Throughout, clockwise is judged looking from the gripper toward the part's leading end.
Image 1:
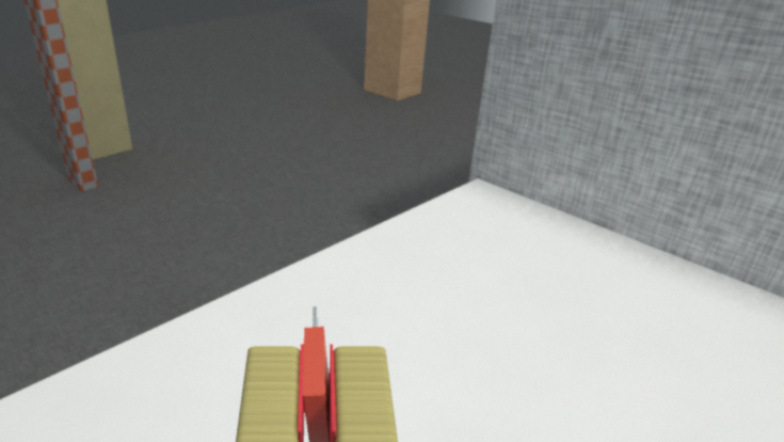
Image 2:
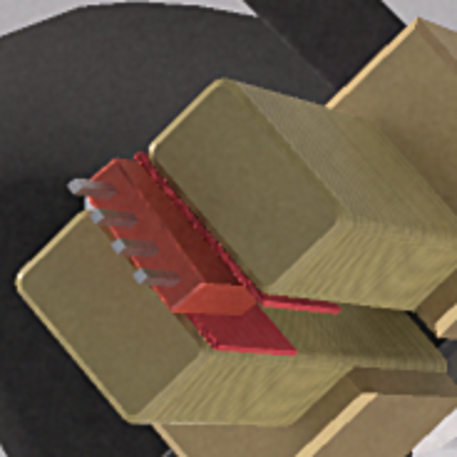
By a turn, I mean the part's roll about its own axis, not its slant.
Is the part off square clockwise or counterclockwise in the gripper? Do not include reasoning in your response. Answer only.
counterclockwise
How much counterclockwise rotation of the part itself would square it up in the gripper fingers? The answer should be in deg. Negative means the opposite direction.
-5
